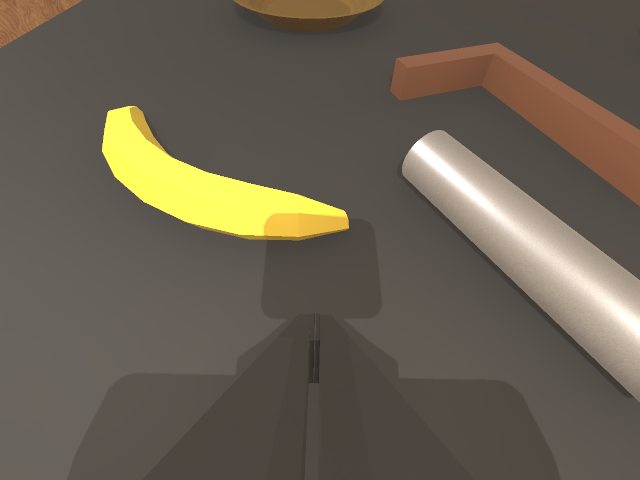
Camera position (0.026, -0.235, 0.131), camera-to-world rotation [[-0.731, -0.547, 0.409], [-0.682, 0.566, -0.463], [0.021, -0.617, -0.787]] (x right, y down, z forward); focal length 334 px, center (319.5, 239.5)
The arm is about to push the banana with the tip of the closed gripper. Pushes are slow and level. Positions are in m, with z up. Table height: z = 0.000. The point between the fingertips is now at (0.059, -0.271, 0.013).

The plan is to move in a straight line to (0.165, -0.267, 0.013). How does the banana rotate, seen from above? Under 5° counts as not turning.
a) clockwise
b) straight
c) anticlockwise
b

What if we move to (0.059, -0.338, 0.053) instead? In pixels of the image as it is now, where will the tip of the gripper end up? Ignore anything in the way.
(442, 162)

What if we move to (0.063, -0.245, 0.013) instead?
(252, 378)

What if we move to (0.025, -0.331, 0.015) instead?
(477, 284)

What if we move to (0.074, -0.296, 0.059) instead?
(336, 187)
